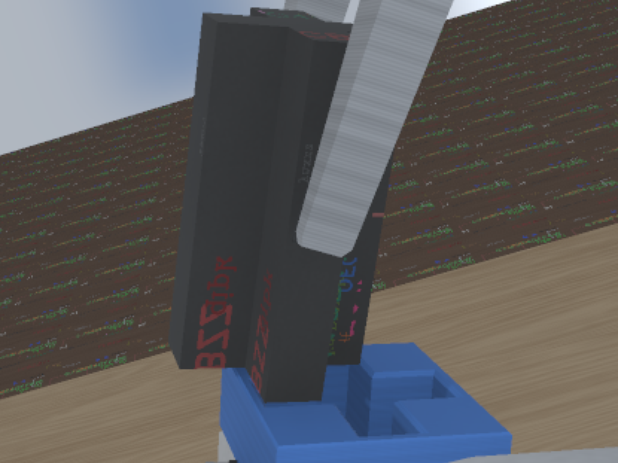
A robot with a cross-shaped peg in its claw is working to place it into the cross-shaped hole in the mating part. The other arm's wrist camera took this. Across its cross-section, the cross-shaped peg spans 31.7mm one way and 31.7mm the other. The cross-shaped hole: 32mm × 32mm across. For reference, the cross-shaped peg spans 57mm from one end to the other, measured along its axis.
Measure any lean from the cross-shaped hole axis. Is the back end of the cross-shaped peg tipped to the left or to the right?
right
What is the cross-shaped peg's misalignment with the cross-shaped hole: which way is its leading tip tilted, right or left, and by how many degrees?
Left, 4 degrees
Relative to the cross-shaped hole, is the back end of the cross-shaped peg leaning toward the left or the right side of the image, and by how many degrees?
Toward the right side, 4 degrees
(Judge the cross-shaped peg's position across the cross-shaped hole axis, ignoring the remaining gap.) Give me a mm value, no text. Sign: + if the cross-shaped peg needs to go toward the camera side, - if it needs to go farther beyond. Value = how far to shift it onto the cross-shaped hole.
6.2
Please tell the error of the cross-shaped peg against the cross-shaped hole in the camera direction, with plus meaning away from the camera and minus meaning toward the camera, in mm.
+6.2 mm
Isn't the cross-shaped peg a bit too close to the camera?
No
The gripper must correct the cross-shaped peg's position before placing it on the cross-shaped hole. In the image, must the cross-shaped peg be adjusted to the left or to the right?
To the right
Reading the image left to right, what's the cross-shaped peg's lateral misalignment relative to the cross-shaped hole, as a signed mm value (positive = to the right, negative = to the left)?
-15.5 mm
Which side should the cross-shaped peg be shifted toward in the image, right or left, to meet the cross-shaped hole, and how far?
Right, 15.5 mm
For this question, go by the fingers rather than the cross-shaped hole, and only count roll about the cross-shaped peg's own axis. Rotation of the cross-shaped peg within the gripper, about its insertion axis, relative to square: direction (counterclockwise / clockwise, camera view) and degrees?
counterclockwise, 6°
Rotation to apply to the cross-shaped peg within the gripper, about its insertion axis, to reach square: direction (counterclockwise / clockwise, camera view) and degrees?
clockwise, 6°
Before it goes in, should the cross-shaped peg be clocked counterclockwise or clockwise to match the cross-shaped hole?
clockwise
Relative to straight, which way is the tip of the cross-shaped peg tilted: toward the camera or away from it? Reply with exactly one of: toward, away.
away
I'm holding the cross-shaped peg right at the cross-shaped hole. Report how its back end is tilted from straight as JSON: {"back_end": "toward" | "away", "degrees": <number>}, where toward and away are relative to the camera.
{"back_end": "toward", "degrees": 5}
